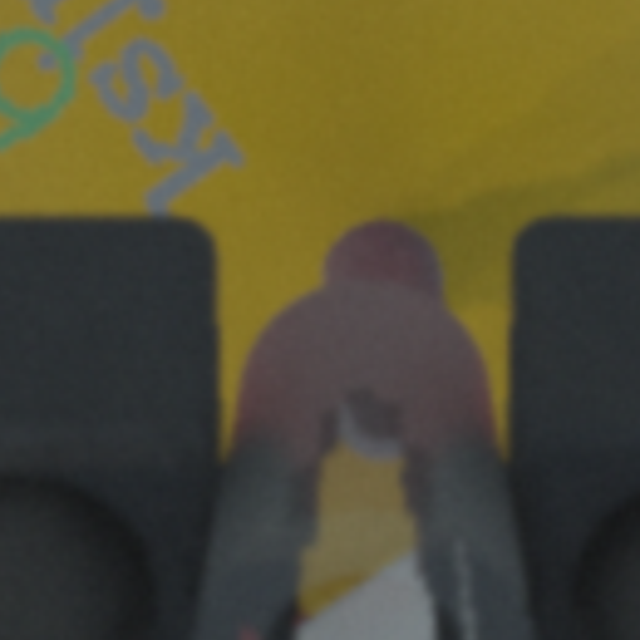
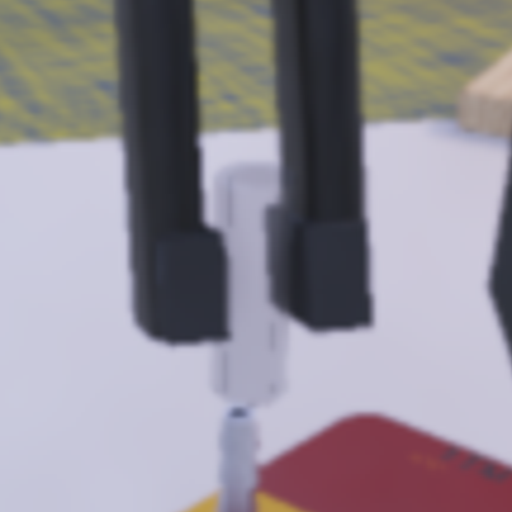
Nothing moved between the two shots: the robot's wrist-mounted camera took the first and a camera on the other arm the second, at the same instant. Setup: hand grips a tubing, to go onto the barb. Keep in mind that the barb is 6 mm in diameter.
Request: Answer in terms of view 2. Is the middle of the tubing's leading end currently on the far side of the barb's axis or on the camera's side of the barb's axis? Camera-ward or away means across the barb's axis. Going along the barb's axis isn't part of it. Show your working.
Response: View 2: leading end at (248, 388), barb at (239, 413)
View 1: leading end at (364, 402), barb at (385, 408)
Let g be the gap along the axis, d the offset away from view 2's camera, and s the offset to the right in view 2
s ≈ 1.3 mm
In view 2 it looks 3.4 mm out along the axis: 0.88 g + 0.48 d = 3.4
In view 1 it looks -0.3 mm out along the axis: 0.3 g + 0.92 d - 0.27 s = -0.3
Solving: g = 4.7 mm, d = -1.5 mm
=> camera's side
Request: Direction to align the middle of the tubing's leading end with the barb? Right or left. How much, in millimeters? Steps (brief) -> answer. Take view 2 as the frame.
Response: Leading end at (248, 388), barb at (239, 413)
Gap along the axis ≈ 4.6 mm
Pushed straight on, it lands at (248, 418)
Its miss has a component of 9.3 px right
Scale that way ≈ 7.32 px/mm
Offset = 9.3 / 7.32 = 1.3 mm
=> left, 1.3 mm
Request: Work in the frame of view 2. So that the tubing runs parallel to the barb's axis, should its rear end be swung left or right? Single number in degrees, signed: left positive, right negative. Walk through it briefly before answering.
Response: Leading end at (248, 388)
30 mm back along its center line: (255, 188)
If it were straight, that would be at (252, 185)
The difference has a component of 2.8 px right
At about 7.7 px/mm, that's 2.8 / 7.7 = 0.4 mm
Its rear end leans asin(0.4 / 30) = 1° that way, so its leading end points left
=> 1
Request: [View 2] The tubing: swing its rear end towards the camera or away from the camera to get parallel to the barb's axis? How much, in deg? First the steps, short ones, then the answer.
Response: If it were straight, the tubing would be seen about 62° from end-on
It's seen about 60° from end-on
Its rear end leans 62 - 60 = 2° towards the camera, so its leading end points away from the camera
=> away, 2°
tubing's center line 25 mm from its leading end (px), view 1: (364, 602)
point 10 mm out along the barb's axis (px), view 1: (386, 485)
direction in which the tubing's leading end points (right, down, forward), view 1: [0.00, -0.29, 0.96]
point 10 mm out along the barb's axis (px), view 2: (240, 348)
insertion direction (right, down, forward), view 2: [0.03, 0.93, 0.36]
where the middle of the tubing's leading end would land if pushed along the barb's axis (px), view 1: (364, 369)
